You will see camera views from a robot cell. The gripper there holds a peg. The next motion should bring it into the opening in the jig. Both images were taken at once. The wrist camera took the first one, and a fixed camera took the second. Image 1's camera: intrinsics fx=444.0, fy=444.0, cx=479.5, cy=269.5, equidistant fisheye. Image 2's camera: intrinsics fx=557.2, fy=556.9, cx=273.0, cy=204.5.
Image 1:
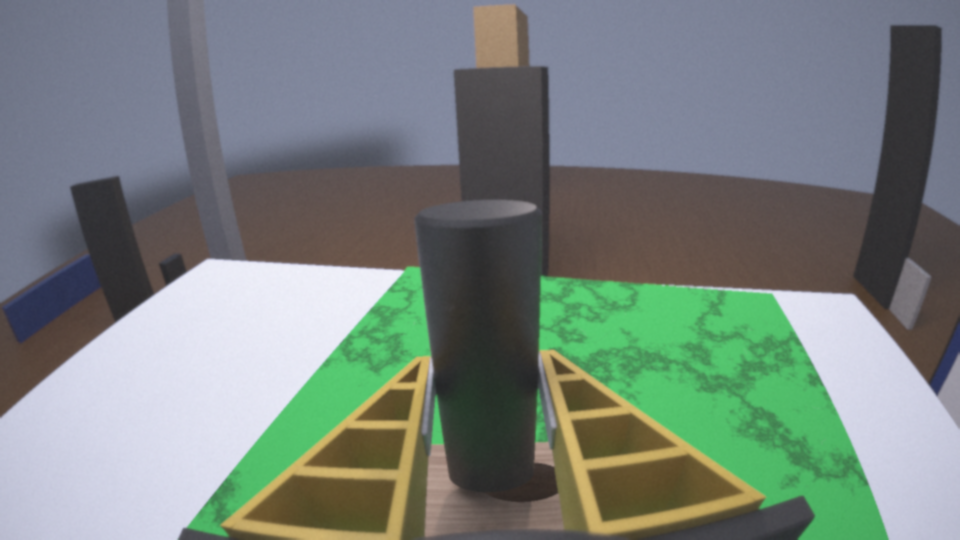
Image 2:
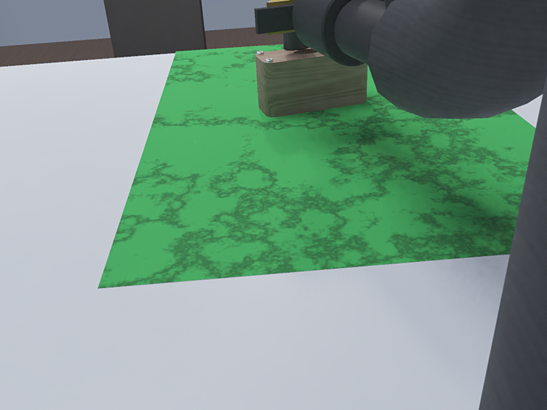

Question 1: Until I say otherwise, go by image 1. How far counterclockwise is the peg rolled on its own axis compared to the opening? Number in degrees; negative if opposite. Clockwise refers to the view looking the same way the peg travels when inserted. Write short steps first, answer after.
Across its leading end, its midline runs from (453, 476) to (529, 472)
Matched to the opening, that would run from (453, 475) to (529, 474)
So it's rolled about 3° counterclockwise
Answer: +3
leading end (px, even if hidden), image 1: (491, 475)
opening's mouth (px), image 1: (523, 481)
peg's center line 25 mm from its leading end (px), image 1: (488, 421)
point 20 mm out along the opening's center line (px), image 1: (524, 441)
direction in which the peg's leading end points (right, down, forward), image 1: [0.05, 0.90, 0.44]
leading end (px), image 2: (297, 48)
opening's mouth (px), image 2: (308, 51)
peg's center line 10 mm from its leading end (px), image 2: (297, 37)
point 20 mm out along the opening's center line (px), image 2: (307, 29)
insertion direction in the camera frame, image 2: [0.05, 0.87, 0.49]
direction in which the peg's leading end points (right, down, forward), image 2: [0.05, 0.87, 0.49]
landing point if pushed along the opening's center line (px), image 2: (297, 52)
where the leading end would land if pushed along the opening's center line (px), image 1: (491, 482)
